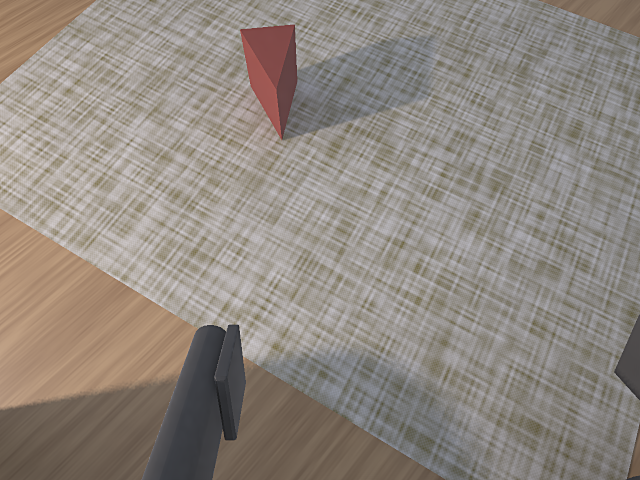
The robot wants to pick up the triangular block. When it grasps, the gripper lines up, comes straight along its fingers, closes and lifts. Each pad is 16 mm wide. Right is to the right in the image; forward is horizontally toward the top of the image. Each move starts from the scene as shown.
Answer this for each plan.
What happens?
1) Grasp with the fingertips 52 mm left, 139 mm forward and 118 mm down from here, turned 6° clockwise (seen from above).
A finger hits the table on the way in.
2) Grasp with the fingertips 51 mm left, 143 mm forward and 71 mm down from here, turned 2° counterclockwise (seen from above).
The fingers miss it, and close on air.
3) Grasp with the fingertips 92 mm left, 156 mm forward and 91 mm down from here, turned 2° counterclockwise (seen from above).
A finger hits the triangular block on the way in.
